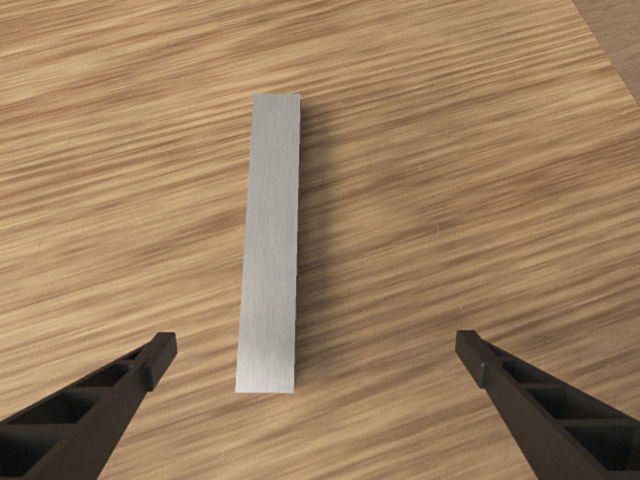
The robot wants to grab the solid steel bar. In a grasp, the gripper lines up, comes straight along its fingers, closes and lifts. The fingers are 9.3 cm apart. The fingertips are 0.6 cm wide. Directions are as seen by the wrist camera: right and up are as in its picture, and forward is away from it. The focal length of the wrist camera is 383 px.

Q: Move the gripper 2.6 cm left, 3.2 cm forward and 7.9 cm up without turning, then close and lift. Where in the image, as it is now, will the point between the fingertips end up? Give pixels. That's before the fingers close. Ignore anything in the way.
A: (256, 132)

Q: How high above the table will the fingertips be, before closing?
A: 2.7 cm

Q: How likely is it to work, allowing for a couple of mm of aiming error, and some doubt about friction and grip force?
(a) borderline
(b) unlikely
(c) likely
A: b

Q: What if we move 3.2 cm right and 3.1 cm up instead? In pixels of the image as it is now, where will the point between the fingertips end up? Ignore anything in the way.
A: (412, 248)

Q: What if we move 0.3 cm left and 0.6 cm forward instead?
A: (307, 337)

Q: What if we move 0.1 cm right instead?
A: (319, 342)

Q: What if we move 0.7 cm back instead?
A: (316, 348)

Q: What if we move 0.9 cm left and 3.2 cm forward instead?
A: (294, 321)

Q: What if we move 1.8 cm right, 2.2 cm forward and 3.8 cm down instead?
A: (362, 425)
